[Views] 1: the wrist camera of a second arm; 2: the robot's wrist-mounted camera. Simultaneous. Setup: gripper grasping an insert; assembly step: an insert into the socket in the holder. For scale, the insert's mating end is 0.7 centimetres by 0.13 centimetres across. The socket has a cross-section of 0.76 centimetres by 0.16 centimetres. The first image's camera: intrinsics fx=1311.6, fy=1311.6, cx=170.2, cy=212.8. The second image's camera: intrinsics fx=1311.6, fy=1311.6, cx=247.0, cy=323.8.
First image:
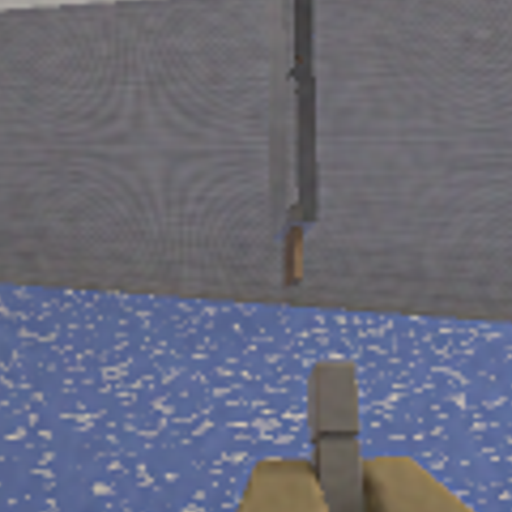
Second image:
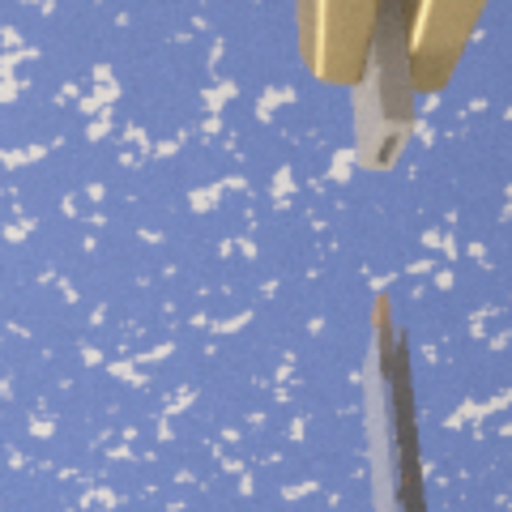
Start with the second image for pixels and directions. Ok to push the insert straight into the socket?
Not yet. Tilt the insert's rear end 3° farther from the camera, pivoting on its leading end. Roll it 7° clockwise, as seen from its rear end. Shift the insert 3.3 mm right and 15.7 mm closer to the camera. Then slide it straight in.
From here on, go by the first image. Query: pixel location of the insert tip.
(294, 283)
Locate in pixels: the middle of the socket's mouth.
(330, 369)
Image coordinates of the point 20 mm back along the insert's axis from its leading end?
(291, 138)
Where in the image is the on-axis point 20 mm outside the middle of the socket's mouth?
(321, 207)
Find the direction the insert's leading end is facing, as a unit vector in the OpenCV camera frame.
[0.00, 0.97, -0.25]
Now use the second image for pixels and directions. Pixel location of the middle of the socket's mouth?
(387, 148)
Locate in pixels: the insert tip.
(378, 305)
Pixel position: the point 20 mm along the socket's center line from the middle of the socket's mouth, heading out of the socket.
(402, 278)
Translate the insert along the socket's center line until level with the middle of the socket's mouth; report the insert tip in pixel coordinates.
(369, 215)
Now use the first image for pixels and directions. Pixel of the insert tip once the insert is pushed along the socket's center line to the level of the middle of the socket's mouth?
(299, 393)
